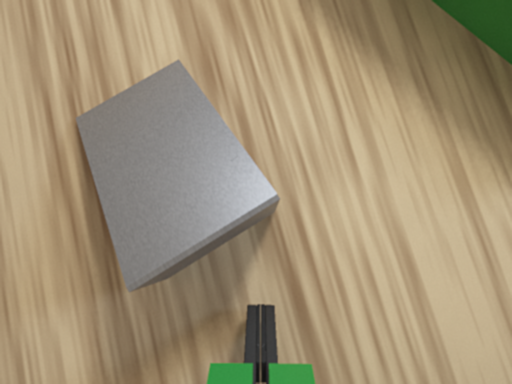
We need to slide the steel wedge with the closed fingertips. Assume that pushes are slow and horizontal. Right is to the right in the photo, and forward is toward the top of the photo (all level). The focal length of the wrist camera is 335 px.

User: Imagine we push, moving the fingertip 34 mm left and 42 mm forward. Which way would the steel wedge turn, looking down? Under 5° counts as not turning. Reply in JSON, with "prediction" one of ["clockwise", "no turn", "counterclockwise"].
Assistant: {"prediction": "clockwise"}

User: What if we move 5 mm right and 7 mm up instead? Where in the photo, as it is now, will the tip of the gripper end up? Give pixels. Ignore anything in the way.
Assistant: (273, 316)
